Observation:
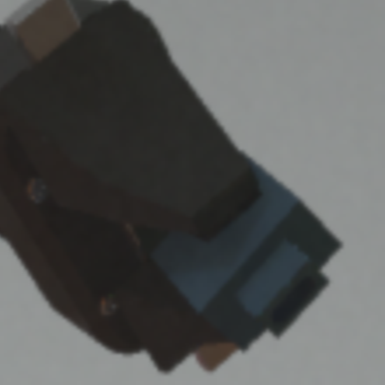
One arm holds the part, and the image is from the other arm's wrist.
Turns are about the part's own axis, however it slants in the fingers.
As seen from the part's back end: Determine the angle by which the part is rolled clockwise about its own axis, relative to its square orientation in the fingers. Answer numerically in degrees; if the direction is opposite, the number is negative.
17

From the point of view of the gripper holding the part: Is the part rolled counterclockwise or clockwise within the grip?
clockwise

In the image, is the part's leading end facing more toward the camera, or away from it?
toward
